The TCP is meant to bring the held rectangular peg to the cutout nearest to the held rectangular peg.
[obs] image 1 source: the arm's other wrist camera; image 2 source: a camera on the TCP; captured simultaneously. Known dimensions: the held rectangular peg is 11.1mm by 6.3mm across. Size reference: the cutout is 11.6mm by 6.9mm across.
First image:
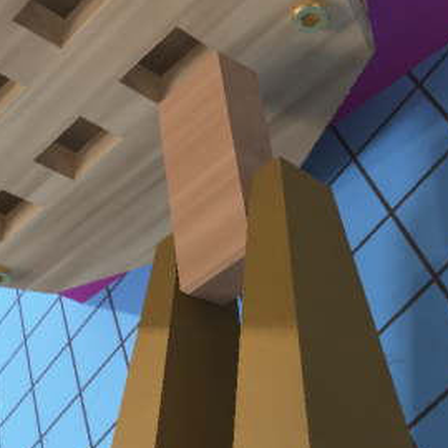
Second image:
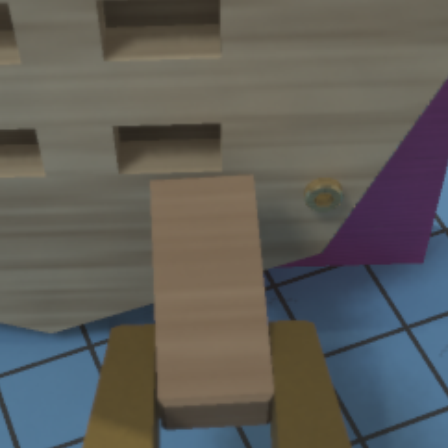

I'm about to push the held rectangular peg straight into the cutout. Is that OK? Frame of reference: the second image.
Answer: Not yet. Swing the held rectangular peg's back end 2.1° left and 5.7° toward the camera, pivoting on its leading end. Shift the held rectangular peg 3.6 mm left and 2.8 mm toward the camera. Then slide it straight in.
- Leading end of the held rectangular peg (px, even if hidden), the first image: (205, 85)
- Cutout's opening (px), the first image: (168, 68)
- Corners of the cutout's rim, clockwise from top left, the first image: (117, 81), (176, 26), (220, 54), (160, 105)
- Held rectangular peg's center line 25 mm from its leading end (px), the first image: (233, 260)
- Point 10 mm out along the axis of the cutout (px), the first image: (168, 128)
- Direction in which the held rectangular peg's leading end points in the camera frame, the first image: [-0.14, -0.86, 0.50]
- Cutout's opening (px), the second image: (168, 149)
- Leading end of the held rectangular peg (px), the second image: (202, 193)
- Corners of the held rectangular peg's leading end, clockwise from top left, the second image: (155, 179), (247, 174), (246, 205), (158, 210)
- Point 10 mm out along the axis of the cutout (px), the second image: (168, 216)
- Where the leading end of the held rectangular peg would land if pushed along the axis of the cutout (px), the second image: (201, 168)
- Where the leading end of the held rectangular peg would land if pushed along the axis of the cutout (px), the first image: (205, 63)
